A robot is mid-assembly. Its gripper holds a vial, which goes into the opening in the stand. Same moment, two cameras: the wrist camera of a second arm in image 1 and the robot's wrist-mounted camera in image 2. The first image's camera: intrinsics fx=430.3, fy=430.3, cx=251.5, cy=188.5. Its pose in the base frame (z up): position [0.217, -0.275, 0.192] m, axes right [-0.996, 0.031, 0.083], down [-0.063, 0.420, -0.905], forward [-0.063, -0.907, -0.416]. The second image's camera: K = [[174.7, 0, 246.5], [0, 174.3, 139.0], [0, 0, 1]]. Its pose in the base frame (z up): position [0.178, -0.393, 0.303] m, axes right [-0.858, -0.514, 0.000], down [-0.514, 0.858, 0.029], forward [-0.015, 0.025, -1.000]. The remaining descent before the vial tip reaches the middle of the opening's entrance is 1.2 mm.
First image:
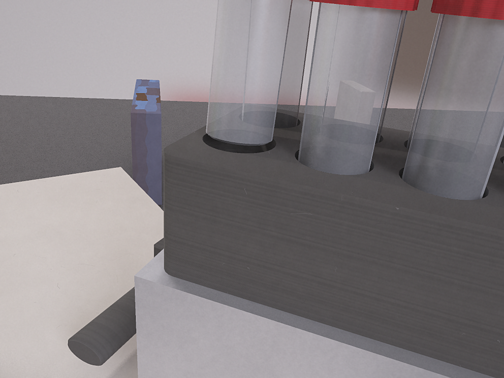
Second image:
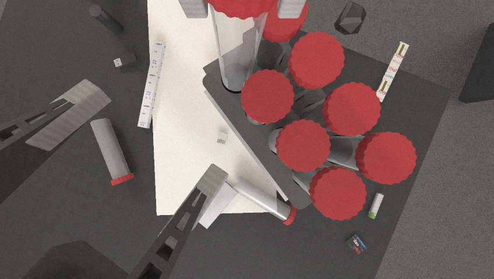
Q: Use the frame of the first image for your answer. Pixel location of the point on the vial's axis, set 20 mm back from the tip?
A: [245, 84]
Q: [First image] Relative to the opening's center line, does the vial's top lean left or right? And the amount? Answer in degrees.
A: 2 degrees right
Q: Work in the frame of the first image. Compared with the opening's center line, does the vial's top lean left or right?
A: Right
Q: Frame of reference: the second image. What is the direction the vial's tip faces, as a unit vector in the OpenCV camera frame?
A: [-0.08, 0.02, 1.00]
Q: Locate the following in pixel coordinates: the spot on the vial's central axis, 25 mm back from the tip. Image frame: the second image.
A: [236, 65]
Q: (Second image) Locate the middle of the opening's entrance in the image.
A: [236, 78]
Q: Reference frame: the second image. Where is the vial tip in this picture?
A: [236, 77]
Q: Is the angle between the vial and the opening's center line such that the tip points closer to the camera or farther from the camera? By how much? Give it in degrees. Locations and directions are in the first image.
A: 5 degrees closer
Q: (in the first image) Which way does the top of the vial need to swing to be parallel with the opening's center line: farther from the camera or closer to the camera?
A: Closer
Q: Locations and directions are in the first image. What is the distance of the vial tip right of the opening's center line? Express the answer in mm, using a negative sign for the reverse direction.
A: -0.3
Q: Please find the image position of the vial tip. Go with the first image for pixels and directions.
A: [239, 137]
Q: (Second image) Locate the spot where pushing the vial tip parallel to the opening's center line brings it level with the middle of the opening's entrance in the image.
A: [236, 78]
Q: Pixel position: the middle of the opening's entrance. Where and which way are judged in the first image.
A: [239, 140]
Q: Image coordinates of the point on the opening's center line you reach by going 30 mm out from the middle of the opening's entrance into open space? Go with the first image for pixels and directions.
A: [245, 59]
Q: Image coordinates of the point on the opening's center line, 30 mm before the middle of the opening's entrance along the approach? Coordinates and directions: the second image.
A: [233, 65]
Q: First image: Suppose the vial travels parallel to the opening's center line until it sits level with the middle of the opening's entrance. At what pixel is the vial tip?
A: [238, 140]
